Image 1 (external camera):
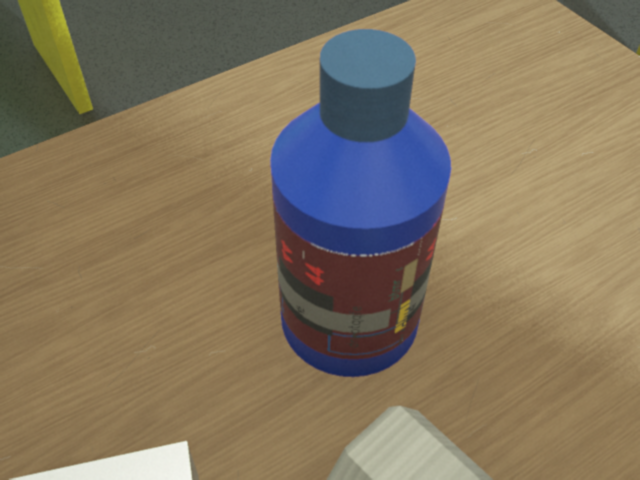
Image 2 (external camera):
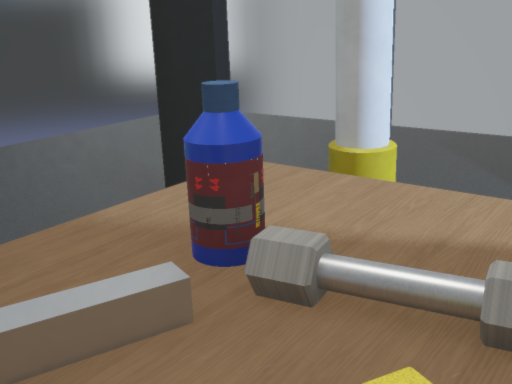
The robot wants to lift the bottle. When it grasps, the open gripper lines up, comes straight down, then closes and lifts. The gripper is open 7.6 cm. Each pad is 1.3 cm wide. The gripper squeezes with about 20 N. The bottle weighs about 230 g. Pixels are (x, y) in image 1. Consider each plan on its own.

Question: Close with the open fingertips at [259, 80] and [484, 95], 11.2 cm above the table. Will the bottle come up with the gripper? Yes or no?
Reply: No

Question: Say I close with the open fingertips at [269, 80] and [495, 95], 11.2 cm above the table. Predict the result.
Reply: It slips out of the fingers as they lift.

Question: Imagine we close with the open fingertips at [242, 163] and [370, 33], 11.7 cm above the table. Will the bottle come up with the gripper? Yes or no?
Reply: No

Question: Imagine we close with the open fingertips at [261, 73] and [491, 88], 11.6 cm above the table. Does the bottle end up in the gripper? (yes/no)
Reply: no

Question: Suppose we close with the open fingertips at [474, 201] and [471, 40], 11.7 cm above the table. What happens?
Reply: The fingers miss it, and close on air.

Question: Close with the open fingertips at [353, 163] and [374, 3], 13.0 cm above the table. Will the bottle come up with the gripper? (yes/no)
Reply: yes

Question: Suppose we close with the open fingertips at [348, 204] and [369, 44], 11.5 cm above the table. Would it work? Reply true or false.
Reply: true

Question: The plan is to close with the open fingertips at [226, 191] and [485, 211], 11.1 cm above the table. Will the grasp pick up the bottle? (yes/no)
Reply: no
